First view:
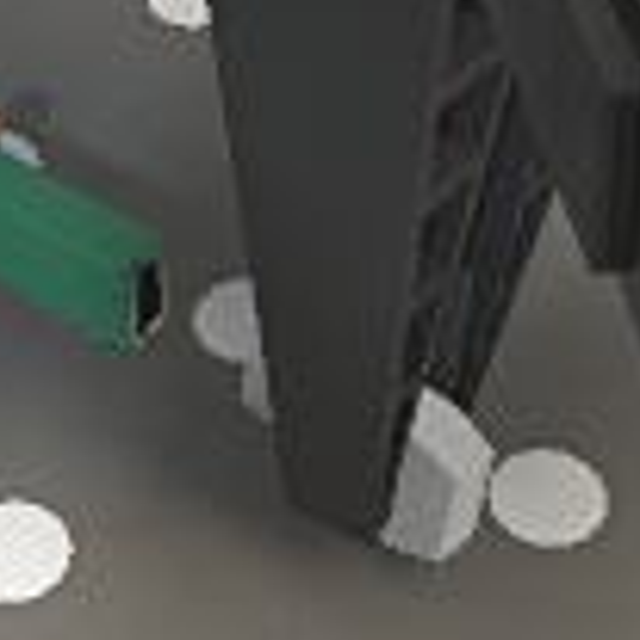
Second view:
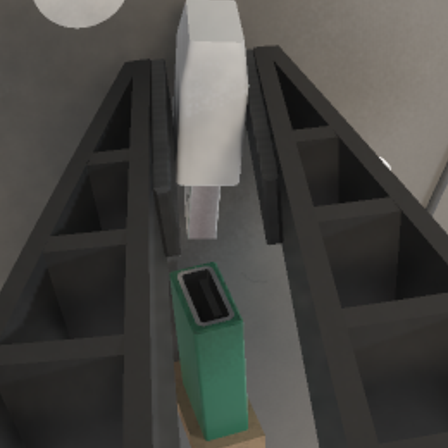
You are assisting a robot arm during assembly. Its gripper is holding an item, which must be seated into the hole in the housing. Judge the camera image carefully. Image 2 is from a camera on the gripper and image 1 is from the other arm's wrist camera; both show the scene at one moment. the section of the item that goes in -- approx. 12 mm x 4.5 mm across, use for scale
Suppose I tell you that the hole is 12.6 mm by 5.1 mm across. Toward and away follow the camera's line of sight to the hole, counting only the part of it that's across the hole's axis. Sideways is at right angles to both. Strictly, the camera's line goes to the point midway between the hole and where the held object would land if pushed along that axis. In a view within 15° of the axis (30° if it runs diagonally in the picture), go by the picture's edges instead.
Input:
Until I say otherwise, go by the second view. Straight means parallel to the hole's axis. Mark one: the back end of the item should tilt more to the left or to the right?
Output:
left

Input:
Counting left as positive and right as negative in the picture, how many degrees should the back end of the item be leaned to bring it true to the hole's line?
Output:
7°

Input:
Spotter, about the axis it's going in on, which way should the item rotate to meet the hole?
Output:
Counterclockwise

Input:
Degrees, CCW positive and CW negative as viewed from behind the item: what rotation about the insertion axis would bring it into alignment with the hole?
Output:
13°

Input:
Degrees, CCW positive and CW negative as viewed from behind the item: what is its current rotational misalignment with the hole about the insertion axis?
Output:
-13°

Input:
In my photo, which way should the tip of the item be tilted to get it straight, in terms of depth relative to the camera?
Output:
Away from the camera

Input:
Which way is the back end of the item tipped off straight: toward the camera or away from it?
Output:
The back end is tipped away from the camera.

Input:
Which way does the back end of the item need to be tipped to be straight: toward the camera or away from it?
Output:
The back end needs to be tipped toward the camera.
